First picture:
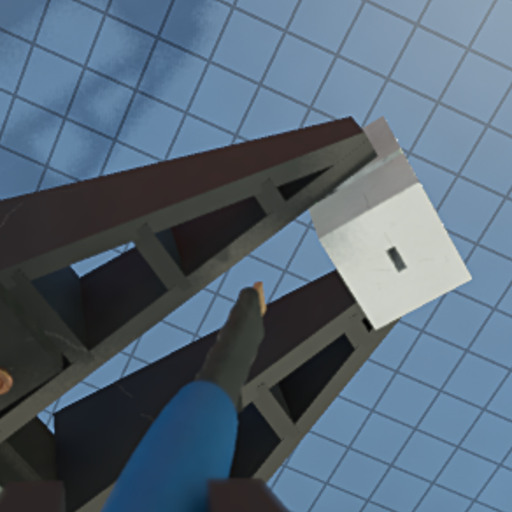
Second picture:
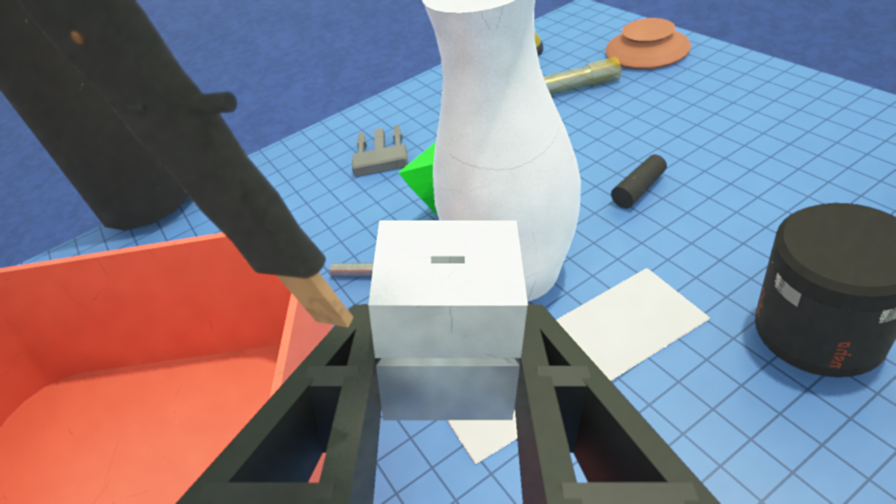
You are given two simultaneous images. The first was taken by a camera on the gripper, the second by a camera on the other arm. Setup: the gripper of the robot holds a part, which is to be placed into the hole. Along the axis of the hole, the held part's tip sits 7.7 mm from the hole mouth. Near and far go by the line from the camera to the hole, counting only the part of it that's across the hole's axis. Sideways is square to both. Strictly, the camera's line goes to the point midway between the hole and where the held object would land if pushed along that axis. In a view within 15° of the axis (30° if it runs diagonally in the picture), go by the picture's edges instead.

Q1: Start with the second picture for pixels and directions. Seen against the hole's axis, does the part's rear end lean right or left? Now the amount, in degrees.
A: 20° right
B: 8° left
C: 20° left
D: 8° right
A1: C
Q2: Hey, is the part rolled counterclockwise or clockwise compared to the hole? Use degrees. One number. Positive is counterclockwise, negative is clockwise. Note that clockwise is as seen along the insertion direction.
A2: -23
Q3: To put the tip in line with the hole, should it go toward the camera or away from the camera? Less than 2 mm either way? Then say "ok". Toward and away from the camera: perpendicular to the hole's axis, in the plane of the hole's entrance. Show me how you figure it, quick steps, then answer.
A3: The second picture: tip at [335, 320], hole at [448, 259]
The first picture: tip at [260, 295], hole at [396, 259]
Let g be the gap along the axis, d the offset away from the second picture's camera, and s the offset to the right in the second picture
s ≈ -12.0 mm
In the second picture it looks -5.4 mm out along the axis: 0.74 g + 0.67 d + 0.08 s = -5.4
In the first picture it looks -17.5 mm across the axis (right is positive): 0.98 d + 0.21 s = -17.5
Solving: g = 7.8 mm, d = -15.3 mm
So: away
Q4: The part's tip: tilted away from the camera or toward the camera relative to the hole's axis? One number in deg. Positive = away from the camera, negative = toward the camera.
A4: 3
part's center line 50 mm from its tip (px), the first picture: [184, 463]
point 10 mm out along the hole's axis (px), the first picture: [413, 297]
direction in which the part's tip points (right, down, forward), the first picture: [0.24, -0.38, 0.89]
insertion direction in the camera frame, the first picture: [-0.02, -0.59, 0.80]
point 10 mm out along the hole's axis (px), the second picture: [448, 191]
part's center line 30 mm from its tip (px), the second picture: [89, 18]
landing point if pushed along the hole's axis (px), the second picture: [344, 373]
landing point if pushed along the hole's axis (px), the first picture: [253, 265]
